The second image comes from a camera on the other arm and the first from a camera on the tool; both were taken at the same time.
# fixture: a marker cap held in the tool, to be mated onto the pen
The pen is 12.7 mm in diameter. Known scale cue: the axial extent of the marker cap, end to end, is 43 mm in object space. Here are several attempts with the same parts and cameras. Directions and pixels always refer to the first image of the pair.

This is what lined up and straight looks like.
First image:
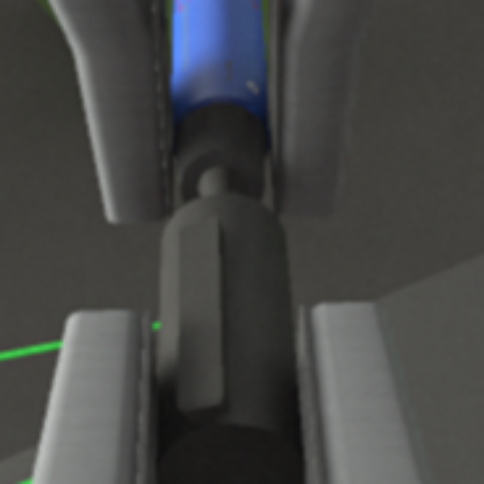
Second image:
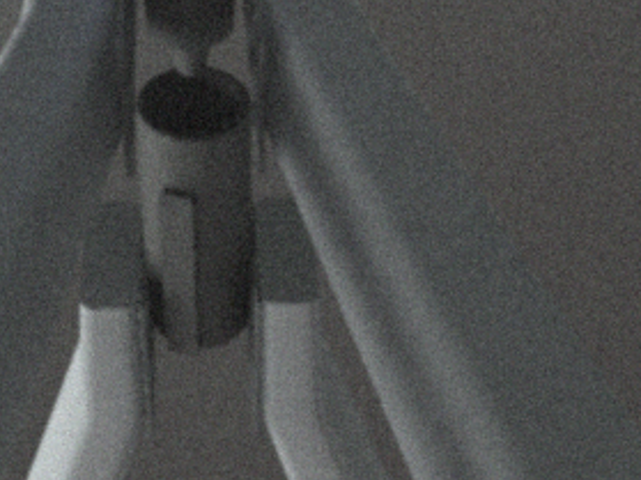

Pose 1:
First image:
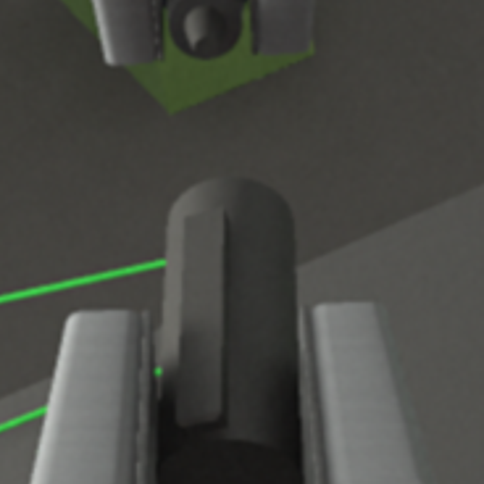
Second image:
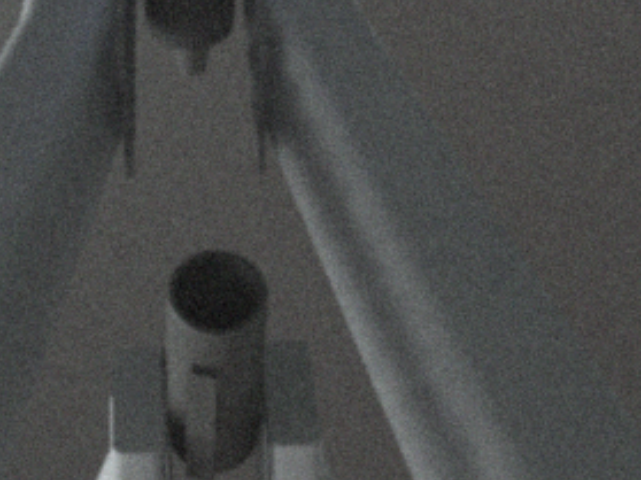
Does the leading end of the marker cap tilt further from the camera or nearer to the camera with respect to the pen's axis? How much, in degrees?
Nearer, 6°

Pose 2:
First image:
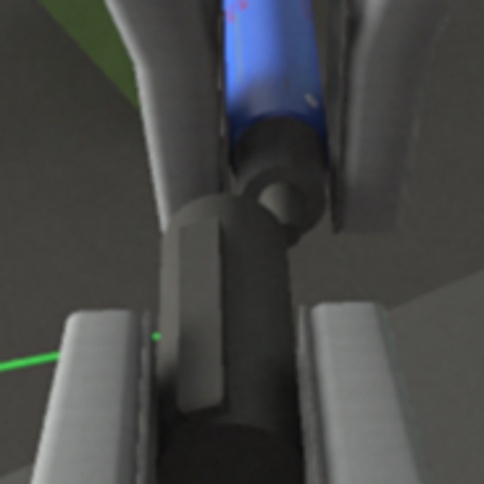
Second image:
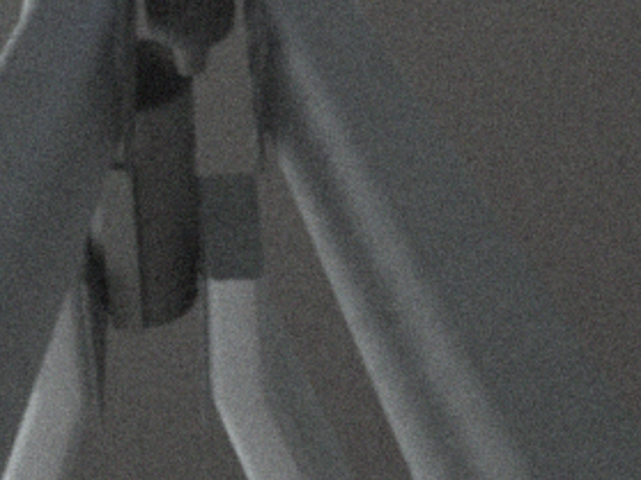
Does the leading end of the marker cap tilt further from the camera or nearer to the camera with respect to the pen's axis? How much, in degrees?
0°

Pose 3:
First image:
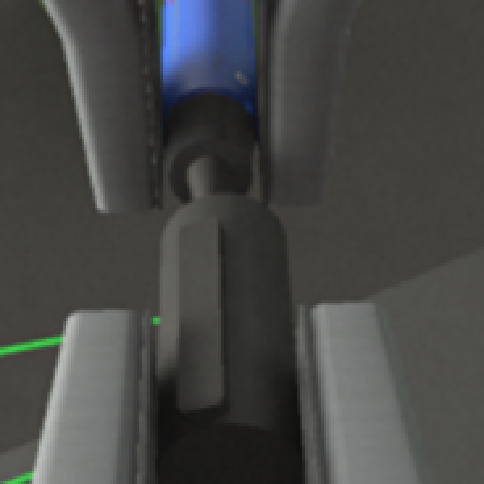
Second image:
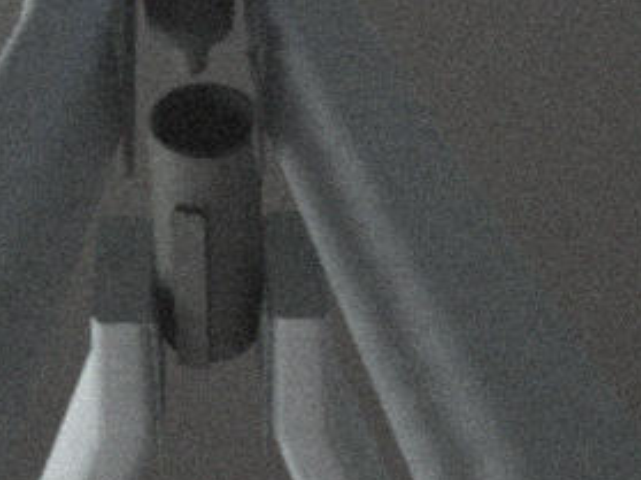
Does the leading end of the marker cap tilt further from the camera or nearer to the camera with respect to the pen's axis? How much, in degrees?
0°

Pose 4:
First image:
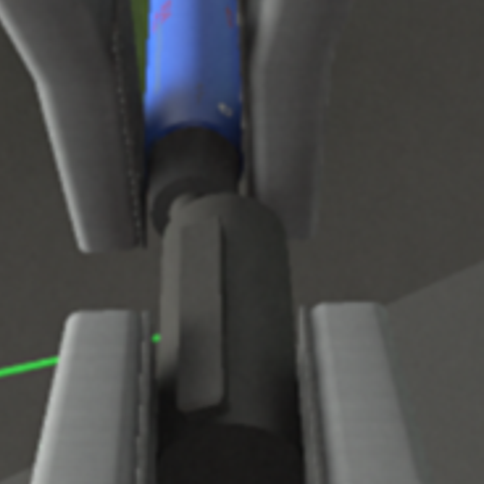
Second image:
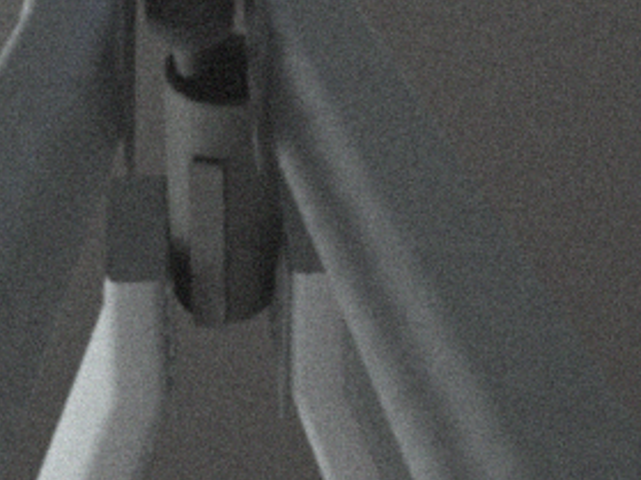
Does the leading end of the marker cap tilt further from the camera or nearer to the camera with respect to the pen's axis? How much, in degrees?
0°
